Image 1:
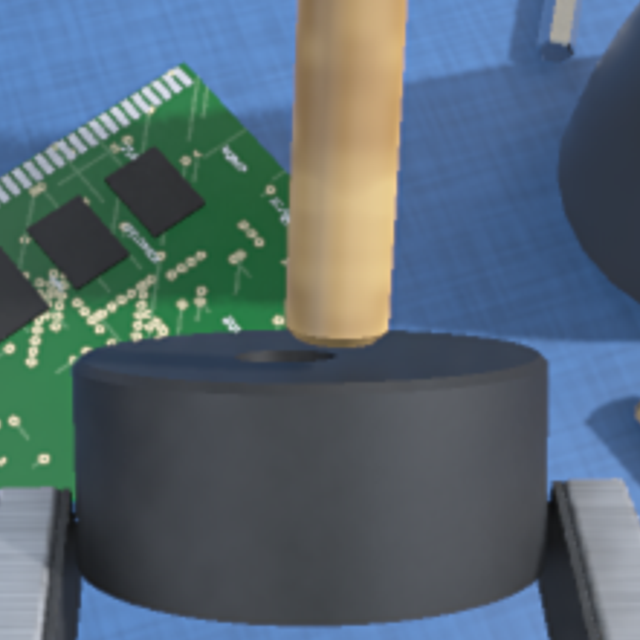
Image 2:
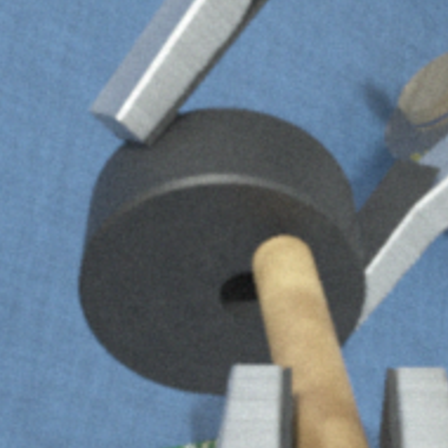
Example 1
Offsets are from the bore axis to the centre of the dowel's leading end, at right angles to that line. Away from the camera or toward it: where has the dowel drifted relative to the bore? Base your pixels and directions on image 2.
Toward it
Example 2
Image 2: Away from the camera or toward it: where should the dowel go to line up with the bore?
Away from it
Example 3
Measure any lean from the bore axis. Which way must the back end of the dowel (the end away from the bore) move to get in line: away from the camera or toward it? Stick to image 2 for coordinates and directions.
Away from the camera
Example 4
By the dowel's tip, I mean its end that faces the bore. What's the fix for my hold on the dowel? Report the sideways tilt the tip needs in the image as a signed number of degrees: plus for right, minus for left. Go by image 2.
5°
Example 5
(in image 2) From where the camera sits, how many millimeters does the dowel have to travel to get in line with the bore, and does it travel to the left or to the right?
4.5 mm, to the left
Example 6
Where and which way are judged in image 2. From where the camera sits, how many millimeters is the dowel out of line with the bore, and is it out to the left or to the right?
4.5 mm, to the right
